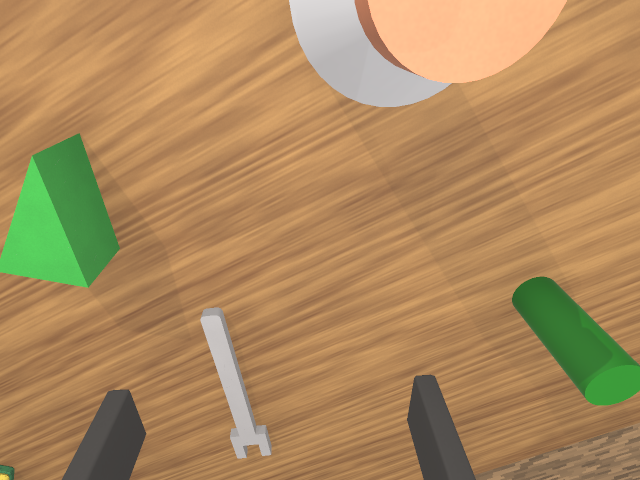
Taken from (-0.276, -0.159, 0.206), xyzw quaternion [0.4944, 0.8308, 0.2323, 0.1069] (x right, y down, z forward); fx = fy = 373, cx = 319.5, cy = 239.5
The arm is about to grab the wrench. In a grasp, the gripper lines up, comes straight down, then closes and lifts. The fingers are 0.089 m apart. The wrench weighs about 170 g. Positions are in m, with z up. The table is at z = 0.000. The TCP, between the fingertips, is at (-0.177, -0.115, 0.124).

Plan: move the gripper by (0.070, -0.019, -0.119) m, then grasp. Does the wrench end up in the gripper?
No.

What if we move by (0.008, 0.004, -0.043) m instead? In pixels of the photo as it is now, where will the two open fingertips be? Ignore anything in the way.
(179, 337) and (380, 328)

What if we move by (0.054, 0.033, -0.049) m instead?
(206, 405) and (375, 397)

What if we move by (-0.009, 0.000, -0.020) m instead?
(167, 347) and (409, 337)
